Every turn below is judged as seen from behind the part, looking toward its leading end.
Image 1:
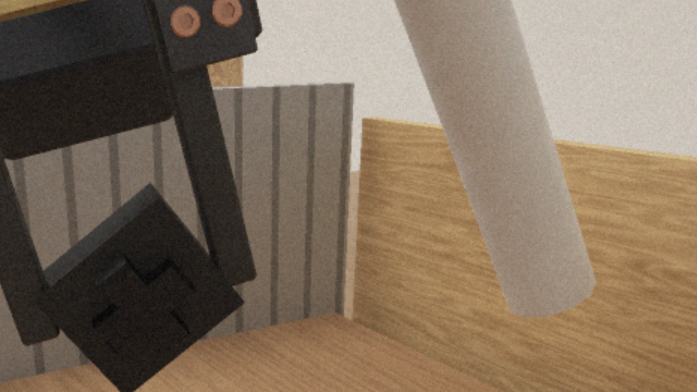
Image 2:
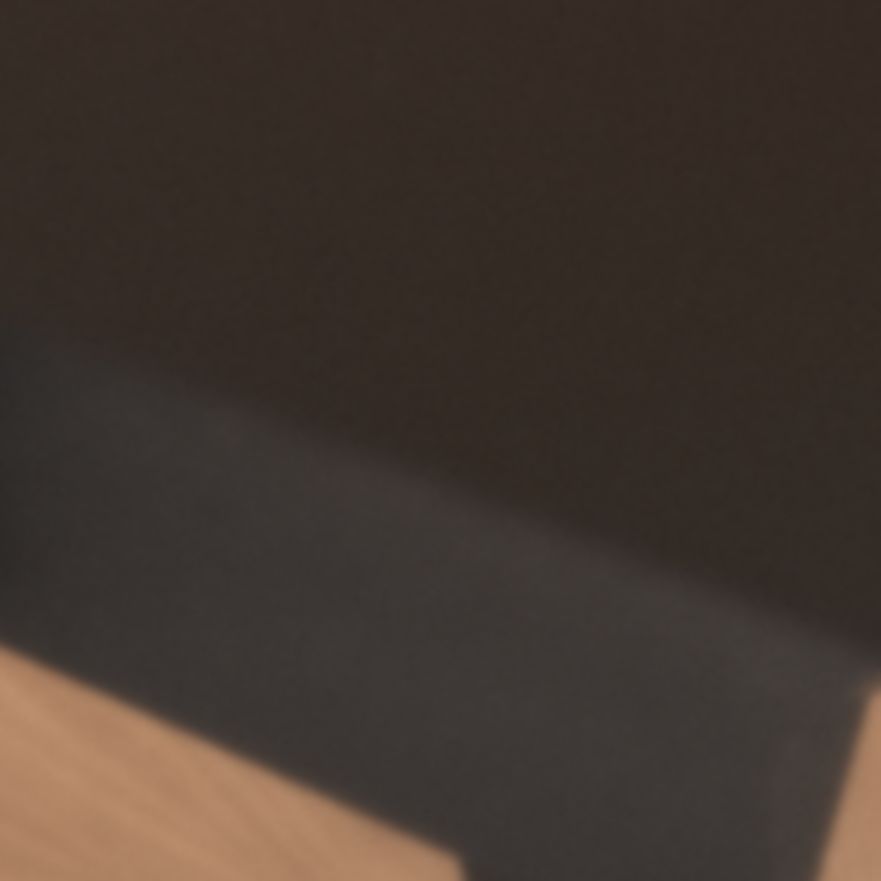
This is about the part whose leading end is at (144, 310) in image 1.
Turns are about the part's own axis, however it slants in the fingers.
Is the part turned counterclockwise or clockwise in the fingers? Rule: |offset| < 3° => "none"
clockwise
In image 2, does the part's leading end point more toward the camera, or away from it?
away
